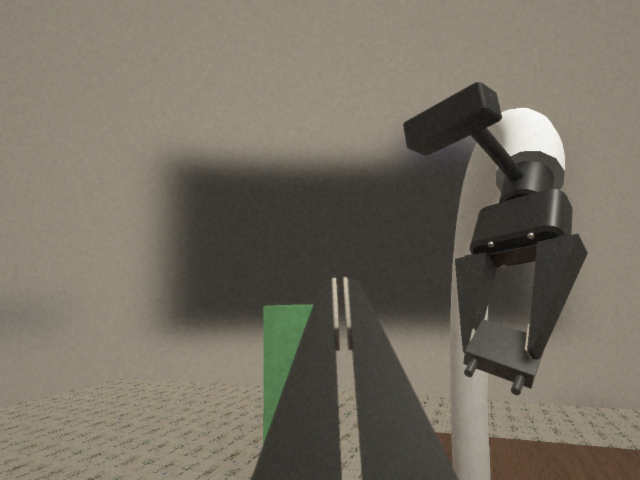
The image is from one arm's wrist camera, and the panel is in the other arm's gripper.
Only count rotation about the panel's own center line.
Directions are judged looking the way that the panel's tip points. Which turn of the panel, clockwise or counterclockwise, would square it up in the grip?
Clockwise
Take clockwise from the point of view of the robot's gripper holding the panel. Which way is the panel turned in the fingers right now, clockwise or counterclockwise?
Counterclockwise
